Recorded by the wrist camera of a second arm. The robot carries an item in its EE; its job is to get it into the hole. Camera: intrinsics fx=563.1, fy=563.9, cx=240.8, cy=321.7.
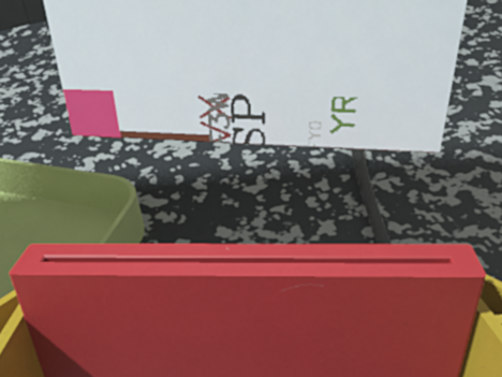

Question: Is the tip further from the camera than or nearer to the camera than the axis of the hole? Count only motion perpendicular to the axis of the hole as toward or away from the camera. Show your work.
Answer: Tip at [244, 143], hole at [241, 259]
Gap along the axis ≈ 9.9 mm
Pushed straight in, it lands at [246, 206]
Its miss has a component of 52.7 px further from the camera
Scale that way ≈ 3.31 px/mm
Offset = 52.7 / 3.31 = 15.9 mm
Answer: further

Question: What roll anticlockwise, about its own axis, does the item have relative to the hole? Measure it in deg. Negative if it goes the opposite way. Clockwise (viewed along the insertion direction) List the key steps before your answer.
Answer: Across its tip, its midline runs from [82, 135] to [428, 151]
Matched to the hole, that would run from [72, 145] to [425, 140]
So it's rolled about 9° clockwise
Answer: -9
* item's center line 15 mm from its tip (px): [240, 27]
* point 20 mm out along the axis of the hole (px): [235, 104]
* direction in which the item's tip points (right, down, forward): [0.04, 0.79, 0.61]
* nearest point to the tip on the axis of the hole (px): [238, 189]
